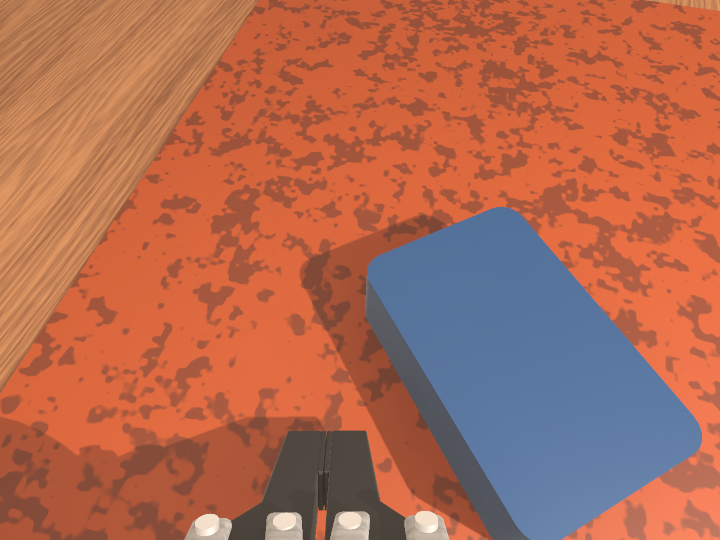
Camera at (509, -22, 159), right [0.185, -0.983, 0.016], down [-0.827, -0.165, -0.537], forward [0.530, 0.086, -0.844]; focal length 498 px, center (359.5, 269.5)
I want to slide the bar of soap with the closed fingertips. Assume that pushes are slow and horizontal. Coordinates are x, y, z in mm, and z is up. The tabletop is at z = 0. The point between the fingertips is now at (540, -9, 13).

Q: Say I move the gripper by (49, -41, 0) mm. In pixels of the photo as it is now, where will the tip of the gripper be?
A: (483, 320)

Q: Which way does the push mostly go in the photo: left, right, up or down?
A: right

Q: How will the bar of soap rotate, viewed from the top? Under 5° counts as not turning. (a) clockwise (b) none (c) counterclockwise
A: a
